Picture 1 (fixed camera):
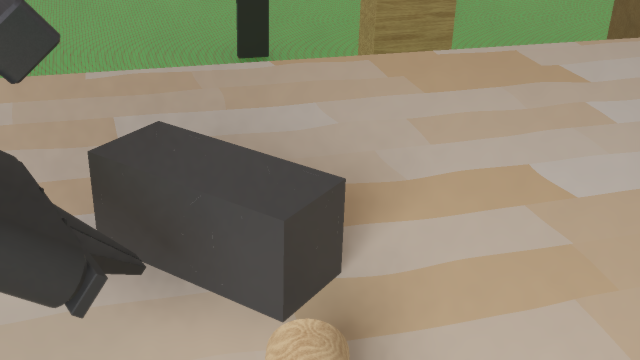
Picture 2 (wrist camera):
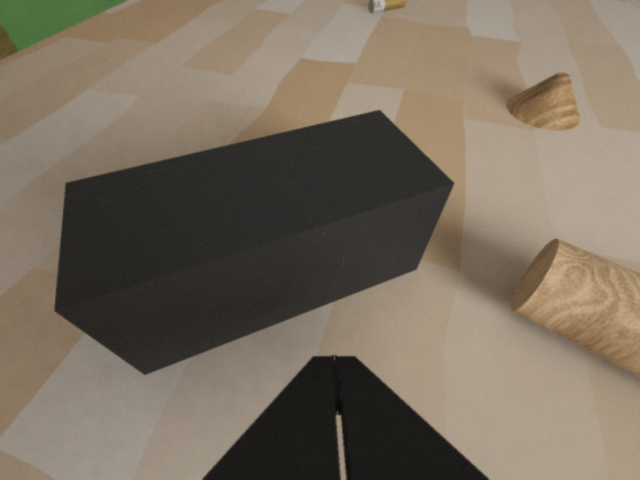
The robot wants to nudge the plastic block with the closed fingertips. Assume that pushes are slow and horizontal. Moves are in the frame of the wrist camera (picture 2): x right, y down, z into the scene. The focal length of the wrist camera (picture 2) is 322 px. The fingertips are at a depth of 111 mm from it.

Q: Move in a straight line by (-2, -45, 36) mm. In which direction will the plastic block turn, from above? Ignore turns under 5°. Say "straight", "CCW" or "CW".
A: CCW

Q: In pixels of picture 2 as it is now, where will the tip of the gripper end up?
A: (326, 233)

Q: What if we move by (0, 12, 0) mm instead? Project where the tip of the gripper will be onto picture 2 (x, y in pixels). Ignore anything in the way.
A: (334, 397)

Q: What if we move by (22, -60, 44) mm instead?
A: (376, 201)

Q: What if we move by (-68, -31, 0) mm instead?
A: (136, 271)

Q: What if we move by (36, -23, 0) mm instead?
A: (438, 295)

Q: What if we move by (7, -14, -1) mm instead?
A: (355, 320)
